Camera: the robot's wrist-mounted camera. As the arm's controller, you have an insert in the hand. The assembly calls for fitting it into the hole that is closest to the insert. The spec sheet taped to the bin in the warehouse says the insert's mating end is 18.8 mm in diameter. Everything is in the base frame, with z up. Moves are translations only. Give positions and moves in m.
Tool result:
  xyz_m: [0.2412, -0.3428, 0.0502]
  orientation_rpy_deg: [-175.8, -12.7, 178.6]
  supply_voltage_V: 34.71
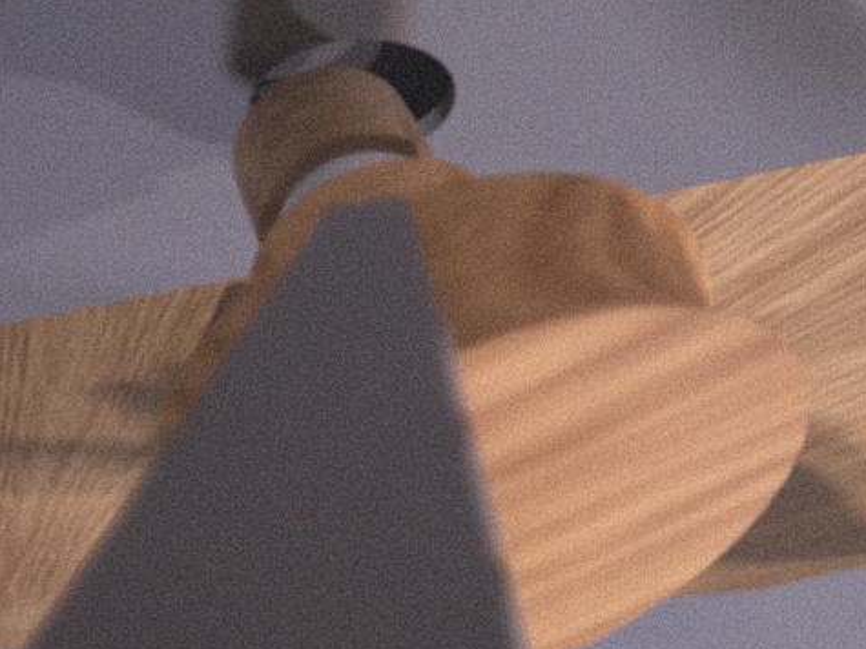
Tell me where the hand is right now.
[0.2412, -0.3428, 0.0502]
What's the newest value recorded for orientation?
[-175.8, -12.7, 178.6]
